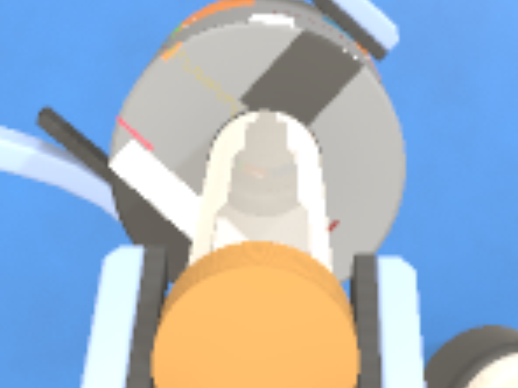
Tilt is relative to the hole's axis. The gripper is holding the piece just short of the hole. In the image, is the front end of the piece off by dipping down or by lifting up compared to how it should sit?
up
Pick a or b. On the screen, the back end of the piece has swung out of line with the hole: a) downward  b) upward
a
